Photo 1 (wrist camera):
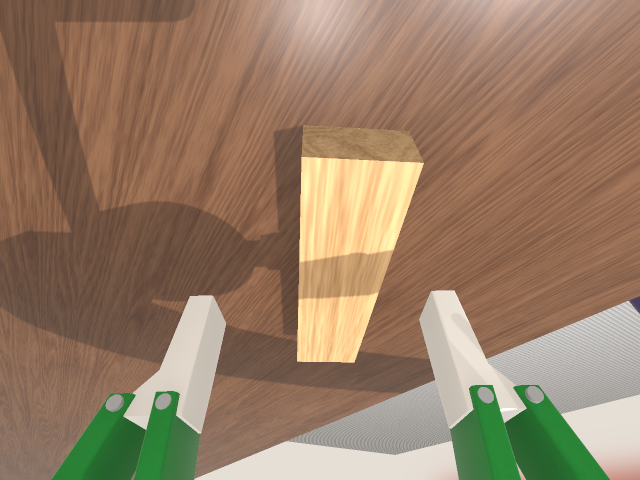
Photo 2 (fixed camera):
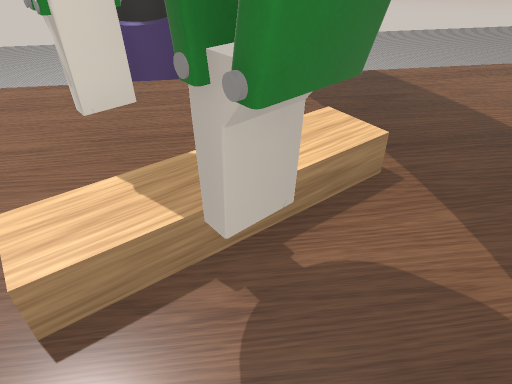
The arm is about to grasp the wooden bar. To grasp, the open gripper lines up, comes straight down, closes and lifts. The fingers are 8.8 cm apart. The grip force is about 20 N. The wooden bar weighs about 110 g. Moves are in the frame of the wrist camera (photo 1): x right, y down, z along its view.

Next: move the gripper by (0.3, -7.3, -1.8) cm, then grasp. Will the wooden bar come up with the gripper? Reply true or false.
true

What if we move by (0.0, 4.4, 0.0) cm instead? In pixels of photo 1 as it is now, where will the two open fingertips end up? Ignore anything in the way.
(220, 411) and (424, 407)

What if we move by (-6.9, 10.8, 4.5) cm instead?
(126, 479) and (278, 476)
